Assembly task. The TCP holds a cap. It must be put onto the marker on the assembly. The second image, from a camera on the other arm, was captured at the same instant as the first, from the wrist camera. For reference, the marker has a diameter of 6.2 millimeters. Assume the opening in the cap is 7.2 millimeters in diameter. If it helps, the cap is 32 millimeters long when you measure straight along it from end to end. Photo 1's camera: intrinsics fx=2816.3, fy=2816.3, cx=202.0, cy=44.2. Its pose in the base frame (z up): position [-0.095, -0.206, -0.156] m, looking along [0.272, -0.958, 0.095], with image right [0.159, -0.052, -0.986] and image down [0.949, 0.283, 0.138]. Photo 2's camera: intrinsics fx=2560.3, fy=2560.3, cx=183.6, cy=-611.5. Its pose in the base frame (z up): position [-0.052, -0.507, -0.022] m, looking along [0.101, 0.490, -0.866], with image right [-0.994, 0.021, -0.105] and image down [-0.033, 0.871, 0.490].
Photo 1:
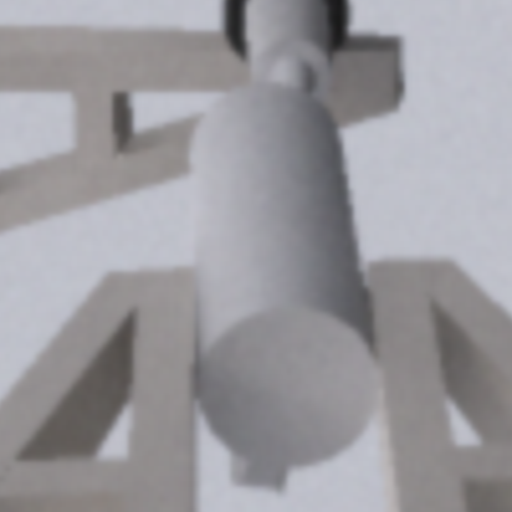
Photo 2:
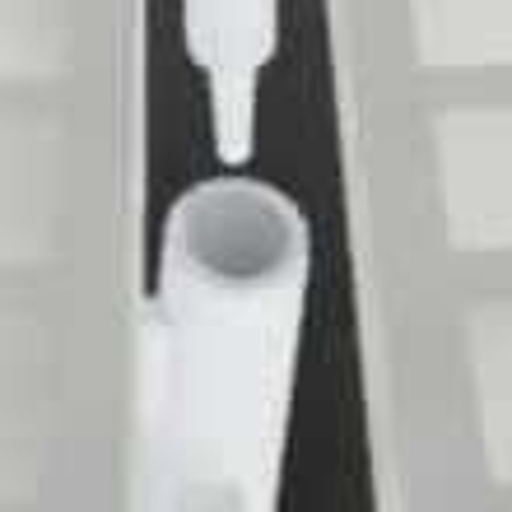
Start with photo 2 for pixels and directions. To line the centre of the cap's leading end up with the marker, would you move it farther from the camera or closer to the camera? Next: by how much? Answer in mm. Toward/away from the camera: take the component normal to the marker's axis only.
farther, 2.0 mm
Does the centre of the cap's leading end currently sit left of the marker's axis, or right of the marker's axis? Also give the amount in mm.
right, 0.1 mm
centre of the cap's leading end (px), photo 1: (266, 150)
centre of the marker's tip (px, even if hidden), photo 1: (296, 123)
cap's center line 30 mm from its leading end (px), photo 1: (287, 373)
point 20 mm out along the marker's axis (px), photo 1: (306, 227)
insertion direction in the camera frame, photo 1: [0.00, -0.28, 0.96]
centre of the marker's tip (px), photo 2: (233, 151)
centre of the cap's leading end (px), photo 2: (237, 233)
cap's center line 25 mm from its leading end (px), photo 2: (211, 462)
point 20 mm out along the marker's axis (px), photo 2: (238, 347)
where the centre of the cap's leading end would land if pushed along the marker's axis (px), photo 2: (235, 176)
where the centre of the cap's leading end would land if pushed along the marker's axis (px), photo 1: (264, 123)
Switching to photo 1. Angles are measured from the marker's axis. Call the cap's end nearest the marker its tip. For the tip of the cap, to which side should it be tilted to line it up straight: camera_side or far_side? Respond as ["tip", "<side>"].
["tip", "far_side"]
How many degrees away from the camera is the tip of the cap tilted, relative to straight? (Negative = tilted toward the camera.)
-5°
